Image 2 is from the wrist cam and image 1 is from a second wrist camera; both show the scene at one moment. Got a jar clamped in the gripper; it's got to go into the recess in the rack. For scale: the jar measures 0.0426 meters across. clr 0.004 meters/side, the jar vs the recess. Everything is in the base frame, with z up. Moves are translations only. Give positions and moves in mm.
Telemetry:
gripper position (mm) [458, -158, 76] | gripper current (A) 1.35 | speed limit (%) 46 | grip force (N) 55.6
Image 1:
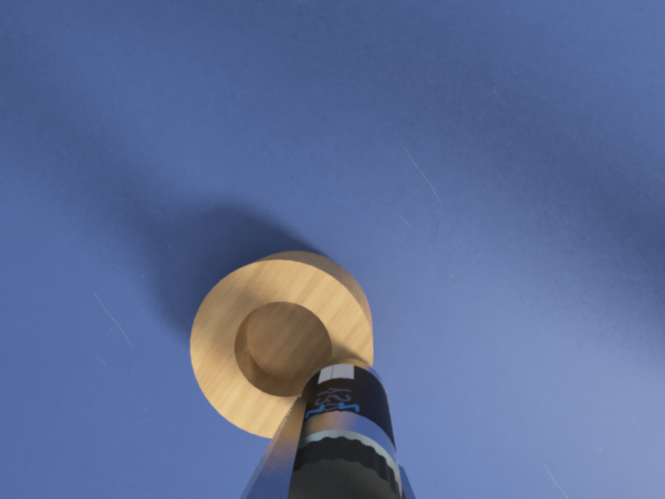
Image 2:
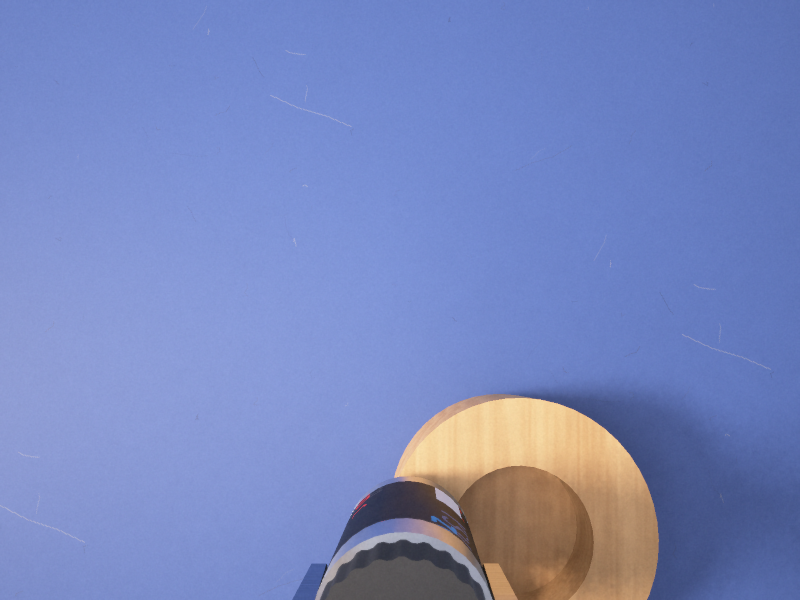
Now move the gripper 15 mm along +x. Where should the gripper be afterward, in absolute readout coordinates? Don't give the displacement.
[473, -158, 76]
